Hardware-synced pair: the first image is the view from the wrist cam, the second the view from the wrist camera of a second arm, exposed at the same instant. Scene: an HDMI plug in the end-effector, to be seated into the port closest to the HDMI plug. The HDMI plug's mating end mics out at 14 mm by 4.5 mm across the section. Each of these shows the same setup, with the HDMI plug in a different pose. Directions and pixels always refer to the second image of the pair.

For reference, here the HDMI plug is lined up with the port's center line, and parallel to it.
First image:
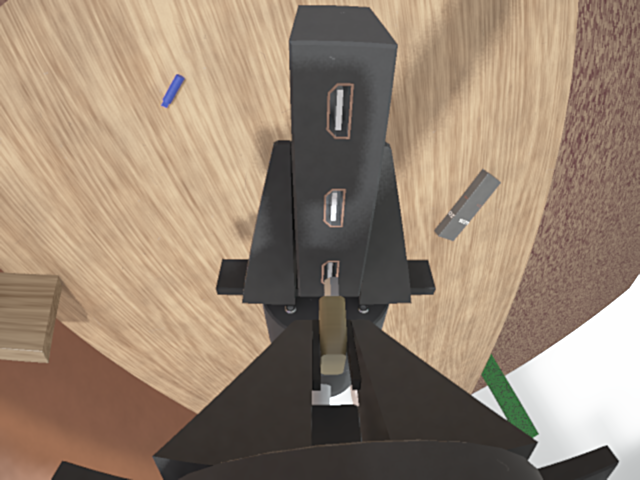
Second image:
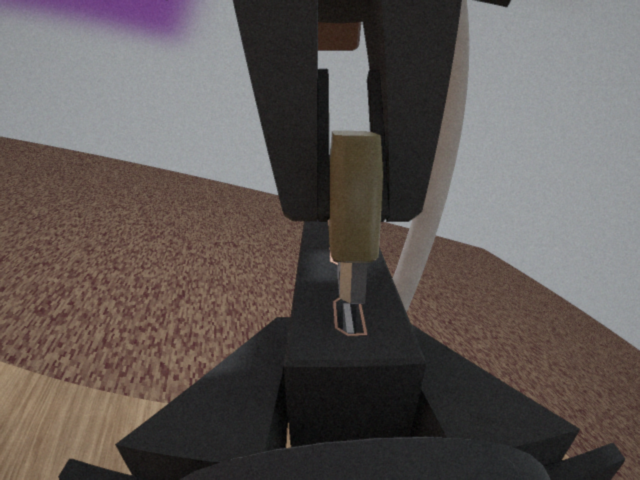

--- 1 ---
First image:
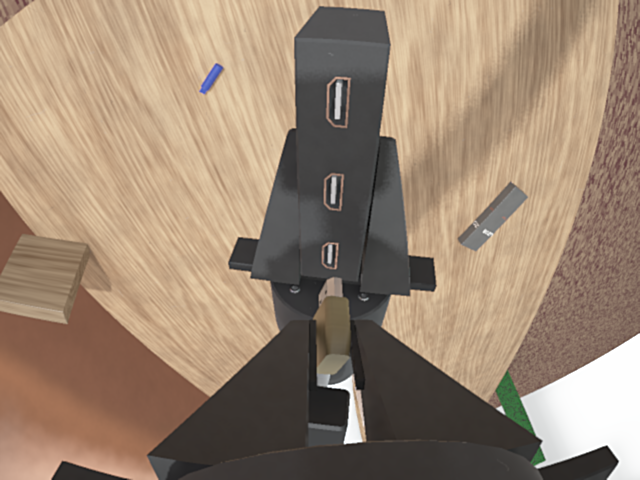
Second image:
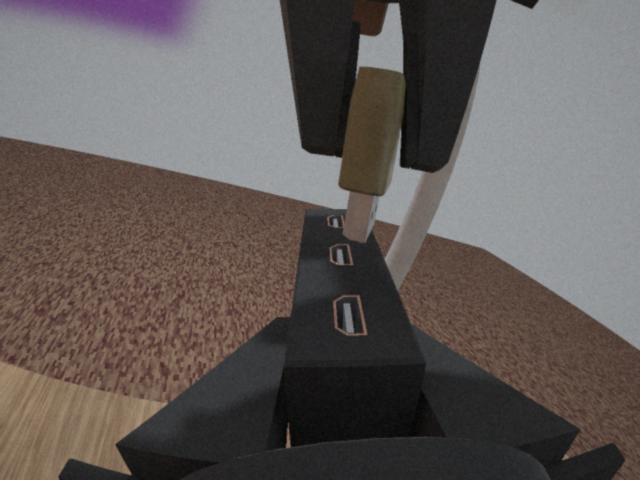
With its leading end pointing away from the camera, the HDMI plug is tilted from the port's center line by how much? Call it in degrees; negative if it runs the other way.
-1
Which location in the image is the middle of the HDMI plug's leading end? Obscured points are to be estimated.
(358, 230)
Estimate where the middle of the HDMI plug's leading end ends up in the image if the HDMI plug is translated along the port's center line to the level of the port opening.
(355, 307)
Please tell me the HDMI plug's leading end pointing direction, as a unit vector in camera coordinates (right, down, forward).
[-0.14, 0.93, 0.34]

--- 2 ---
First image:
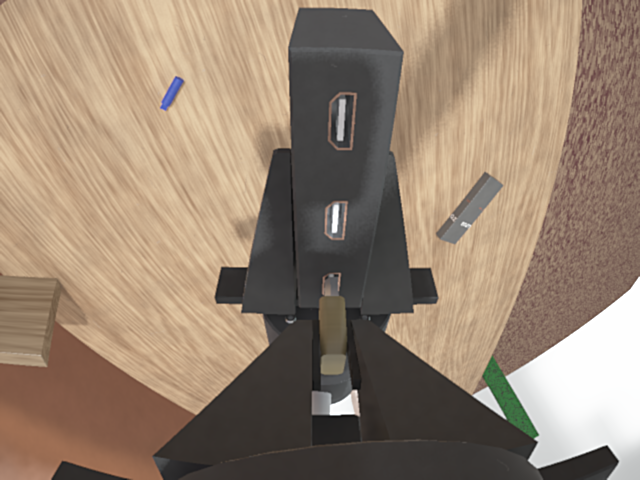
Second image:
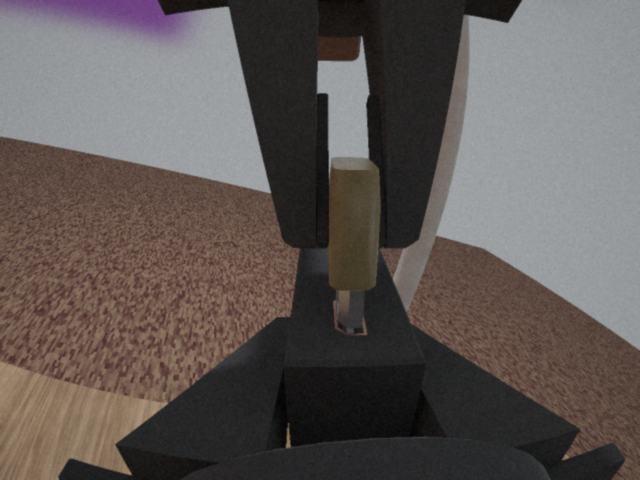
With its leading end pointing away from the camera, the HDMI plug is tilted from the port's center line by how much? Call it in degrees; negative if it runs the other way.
0
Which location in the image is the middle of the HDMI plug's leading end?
(347, 309)
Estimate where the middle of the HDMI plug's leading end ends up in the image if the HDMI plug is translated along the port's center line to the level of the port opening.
(347, 313)
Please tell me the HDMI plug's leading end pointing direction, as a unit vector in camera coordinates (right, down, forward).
[0.00, 0.94, 0.34]

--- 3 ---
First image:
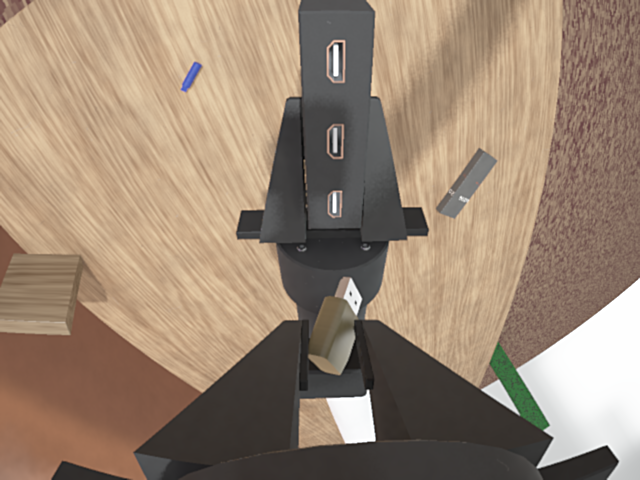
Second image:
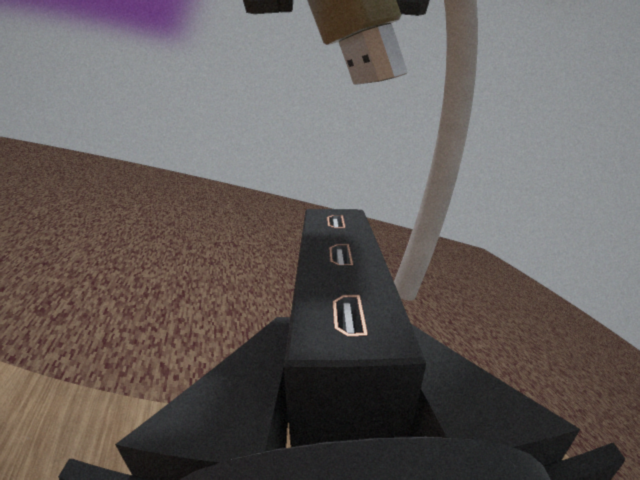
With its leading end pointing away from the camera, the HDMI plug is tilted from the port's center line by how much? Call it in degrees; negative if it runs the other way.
10
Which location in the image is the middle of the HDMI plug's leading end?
(376, 80)
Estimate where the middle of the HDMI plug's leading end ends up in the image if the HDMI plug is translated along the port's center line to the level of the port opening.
(367, 309)
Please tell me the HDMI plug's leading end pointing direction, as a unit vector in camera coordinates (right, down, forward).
[0.33, 0.84, 0.43]
